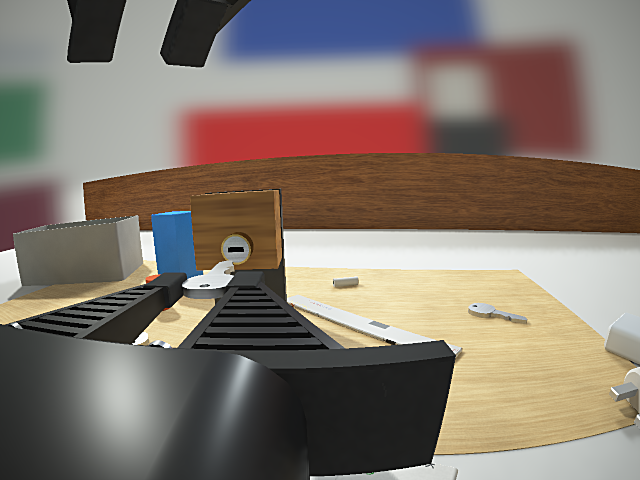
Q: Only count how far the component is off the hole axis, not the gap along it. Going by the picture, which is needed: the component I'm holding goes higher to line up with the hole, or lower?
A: higher
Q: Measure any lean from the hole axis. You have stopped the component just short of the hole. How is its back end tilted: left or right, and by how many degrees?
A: Right, 2°
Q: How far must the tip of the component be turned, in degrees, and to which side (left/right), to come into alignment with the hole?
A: 2 degrees, right
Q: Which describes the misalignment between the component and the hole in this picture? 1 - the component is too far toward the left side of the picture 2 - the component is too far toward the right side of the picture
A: 2
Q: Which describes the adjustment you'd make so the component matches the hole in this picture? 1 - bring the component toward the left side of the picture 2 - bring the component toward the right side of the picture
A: 1
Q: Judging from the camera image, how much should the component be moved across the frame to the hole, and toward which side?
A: 1.8 mm toward the left
